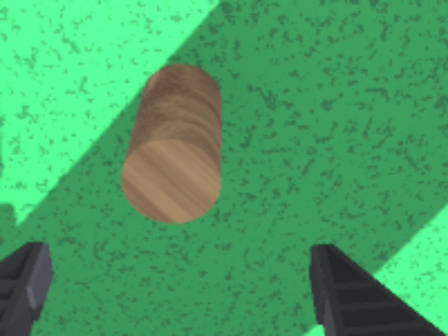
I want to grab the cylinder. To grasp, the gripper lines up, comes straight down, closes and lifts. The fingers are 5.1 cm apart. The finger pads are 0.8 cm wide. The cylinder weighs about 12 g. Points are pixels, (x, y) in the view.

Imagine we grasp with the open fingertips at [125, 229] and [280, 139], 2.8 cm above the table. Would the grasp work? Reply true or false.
false
